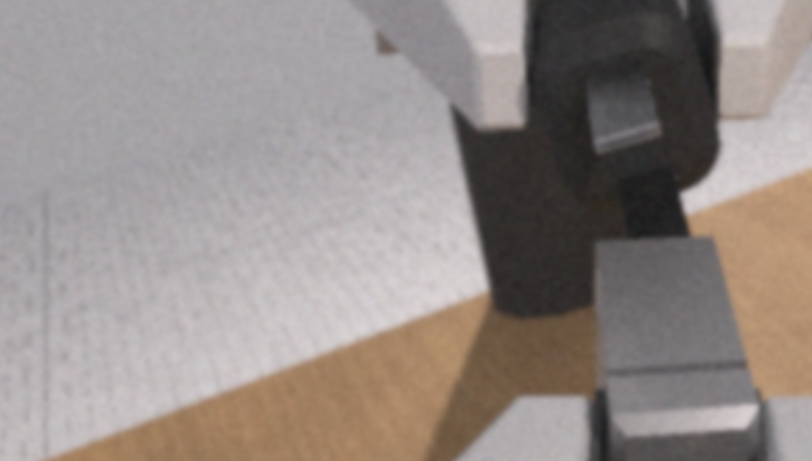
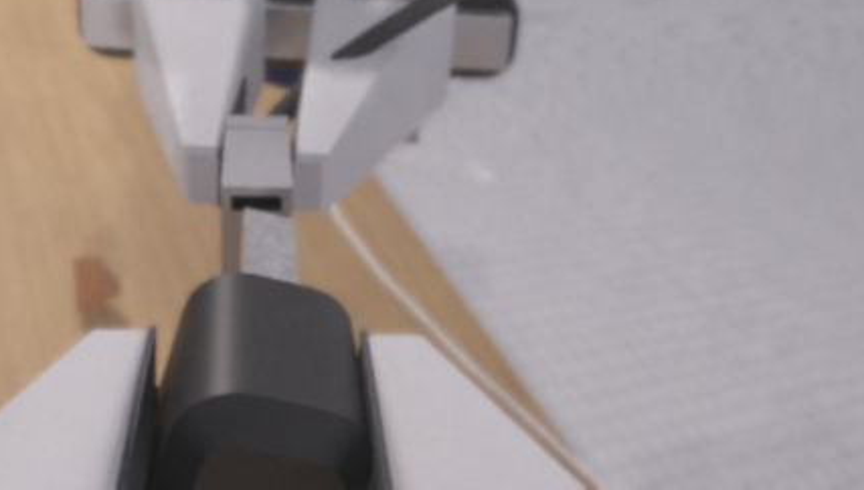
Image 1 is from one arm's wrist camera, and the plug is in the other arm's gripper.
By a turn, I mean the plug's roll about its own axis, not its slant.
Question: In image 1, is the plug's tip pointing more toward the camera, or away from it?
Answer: Toward

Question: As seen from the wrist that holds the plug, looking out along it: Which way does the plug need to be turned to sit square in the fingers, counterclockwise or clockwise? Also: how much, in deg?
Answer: Counterclockwise, 15 degrees

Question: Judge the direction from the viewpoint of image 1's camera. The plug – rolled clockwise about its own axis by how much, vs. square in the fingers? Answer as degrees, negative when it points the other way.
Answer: -15

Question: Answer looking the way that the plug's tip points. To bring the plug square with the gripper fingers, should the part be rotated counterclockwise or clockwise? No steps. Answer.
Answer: Counterclockwise

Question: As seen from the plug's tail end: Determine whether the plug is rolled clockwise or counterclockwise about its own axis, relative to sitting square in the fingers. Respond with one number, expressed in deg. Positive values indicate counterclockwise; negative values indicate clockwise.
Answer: -15
